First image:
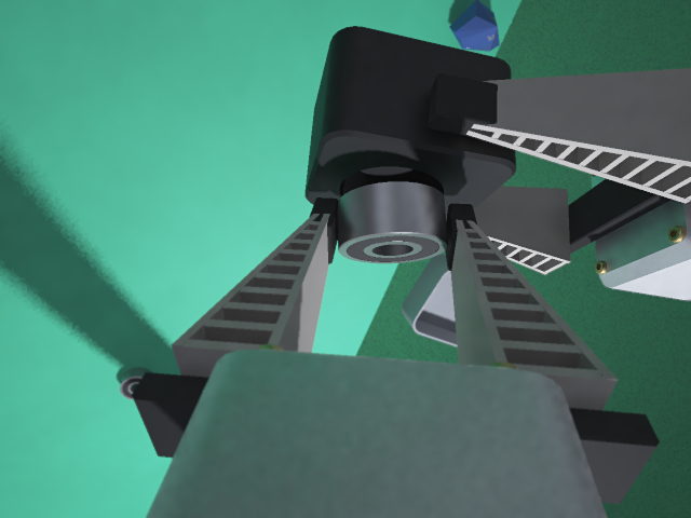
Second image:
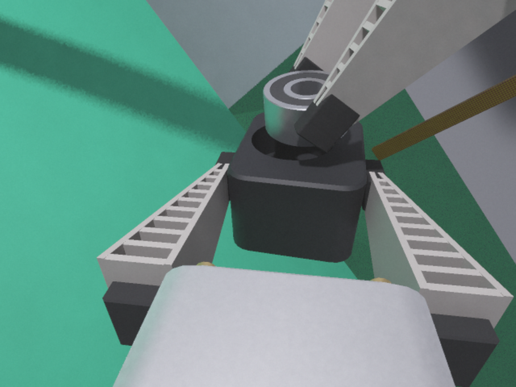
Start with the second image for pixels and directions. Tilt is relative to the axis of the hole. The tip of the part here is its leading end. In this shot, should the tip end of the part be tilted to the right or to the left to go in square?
It should be tilted to the left.
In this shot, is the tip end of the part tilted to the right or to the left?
It's tilted to the right.
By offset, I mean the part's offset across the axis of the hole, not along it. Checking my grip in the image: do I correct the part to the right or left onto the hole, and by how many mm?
Left, 5.3 mm
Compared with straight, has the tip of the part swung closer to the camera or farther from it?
farther
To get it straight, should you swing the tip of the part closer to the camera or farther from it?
closer
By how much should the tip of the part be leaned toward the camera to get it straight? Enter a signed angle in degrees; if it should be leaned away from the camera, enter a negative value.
5°
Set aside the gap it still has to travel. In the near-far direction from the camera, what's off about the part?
It's too far from the camera.
